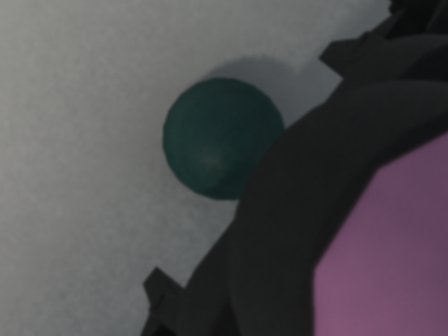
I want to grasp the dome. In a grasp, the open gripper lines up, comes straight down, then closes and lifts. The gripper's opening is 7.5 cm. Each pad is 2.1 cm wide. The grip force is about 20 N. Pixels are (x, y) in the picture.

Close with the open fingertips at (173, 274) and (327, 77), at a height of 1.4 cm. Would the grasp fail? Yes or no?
Yes
